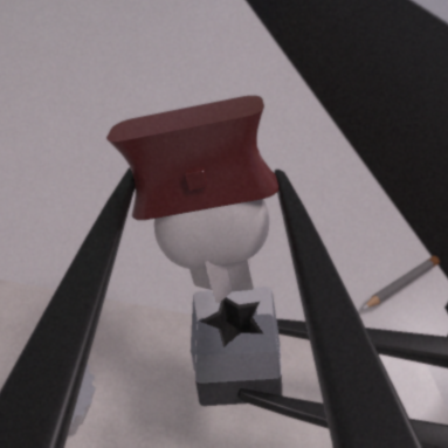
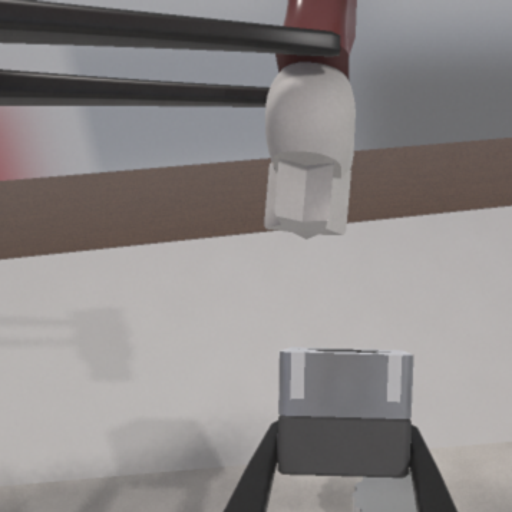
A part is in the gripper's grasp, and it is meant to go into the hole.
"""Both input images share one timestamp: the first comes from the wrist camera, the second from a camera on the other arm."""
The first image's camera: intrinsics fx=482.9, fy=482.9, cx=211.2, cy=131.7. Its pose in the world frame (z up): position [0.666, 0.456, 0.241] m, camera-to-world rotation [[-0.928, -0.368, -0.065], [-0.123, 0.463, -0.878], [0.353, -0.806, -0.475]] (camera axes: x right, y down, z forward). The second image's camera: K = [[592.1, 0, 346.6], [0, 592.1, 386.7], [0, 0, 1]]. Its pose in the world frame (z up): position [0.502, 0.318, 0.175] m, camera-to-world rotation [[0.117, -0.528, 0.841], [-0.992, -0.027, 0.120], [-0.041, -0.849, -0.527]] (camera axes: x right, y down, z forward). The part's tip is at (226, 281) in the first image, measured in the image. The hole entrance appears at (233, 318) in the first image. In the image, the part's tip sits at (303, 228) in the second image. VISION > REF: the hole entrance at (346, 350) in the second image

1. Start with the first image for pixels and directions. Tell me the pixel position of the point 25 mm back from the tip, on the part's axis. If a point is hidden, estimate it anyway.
(209, 213)
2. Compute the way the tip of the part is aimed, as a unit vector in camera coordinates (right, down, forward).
[0.21, 0.90, 0.38]
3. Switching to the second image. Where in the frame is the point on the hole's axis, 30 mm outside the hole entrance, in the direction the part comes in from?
(350, 220)
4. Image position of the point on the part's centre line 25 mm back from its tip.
(313, 121)
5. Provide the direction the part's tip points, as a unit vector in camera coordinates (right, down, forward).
[-0.08, 1.00, -0.02]
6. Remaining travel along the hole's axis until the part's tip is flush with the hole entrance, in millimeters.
28.0 mm
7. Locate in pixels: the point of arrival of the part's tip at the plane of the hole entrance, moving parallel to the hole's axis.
(301, 349)
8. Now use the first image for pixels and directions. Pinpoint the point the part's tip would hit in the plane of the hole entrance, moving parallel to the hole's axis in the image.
(233, 344)
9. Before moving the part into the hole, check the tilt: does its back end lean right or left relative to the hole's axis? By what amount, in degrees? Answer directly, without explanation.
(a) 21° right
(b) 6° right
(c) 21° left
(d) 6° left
d
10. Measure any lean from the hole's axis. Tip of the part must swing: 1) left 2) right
1
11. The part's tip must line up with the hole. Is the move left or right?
Right
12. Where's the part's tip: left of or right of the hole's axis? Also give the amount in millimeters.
1.0 mm left
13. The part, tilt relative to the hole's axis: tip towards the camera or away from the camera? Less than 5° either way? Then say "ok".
ok
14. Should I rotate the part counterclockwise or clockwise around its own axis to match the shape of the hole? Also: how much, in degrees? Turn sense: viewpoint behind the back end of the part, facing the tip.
0°
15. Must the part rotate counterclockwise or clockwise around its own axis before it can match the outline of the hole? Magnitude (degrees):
0°
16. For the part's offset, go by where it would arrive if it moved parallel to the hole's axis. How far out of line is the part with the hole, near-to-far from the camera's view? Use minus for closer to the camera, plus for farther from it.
-10.7 mm
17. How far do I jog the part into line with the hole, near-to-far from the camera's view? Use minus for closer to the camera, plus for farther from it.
+10.7 mm
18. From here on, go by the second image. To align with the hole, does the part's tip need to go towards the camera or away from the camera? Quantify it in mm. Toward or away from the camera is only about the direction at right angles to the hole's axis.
0.9 mm towards
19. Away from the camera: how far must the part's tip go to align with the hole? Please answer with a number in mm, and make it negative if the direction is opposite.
-0.9
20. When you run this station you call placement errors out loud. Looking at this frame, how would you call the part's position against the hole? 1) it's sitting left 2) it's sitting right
1
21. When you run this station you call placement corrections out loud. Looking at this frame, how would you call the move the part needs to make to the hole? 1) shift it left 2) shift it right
2
